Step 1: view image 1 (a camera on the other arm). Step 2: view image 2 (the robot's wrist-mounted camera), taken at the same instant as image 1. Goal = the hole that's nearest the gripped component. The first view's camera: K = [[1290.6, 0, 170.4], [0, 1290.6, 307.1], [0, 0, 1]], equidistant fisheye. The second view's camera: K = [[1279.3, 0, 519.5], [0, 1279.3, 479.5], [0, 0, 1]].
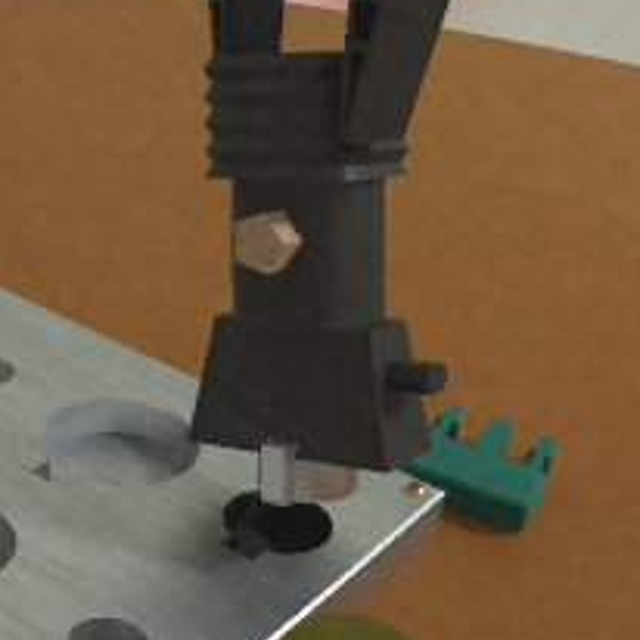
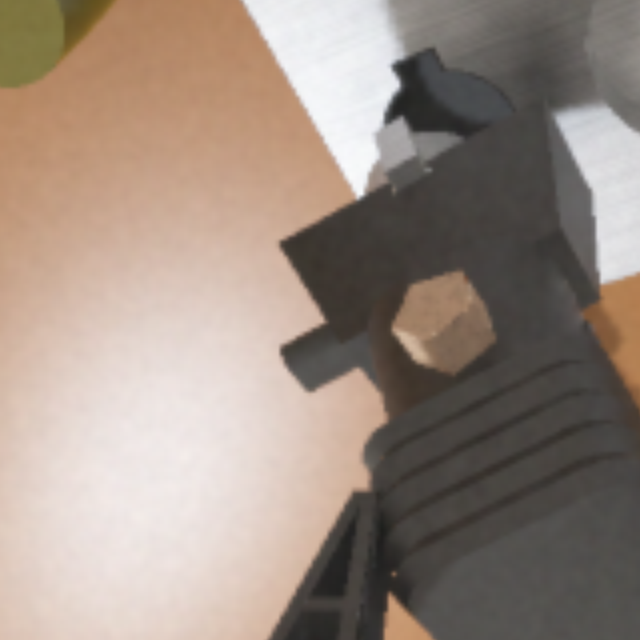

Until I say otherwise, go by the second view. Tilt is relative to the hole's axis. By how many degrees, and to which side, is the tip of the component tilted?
18° to the left

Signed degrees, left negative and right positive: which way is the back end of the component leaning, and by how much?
+18°

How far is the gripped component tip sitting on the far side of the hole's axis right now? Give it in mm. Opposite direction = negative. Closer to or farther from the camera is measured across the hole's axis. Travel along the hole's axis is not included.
4.7

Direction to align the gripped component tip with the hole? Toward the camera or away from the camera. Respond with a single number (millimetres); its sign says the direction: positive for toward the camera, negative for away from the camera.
4.7

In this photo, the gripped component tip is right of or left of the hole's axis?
left
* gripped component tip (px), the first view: [308, 488]
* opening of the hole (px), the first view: [277, 520]
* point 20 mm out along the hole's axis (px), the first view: [291, 441]
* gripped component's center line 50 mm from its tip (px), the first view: [309, 249]
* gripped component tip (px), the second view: [427, 186]
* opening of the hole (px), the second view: [452, 135]
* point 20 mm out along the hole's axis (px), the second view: [437, 199]
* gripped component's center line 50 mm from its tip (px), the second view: [493, 384]
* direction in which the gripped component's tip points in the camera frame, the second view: [-0.23, -0.71, 0.67]
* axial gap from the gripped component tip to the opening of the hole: 9.5 mm
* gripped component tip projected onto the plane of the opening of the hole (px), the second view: [434, 156]
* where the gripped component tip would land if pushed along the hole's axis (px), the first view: [301, 524]
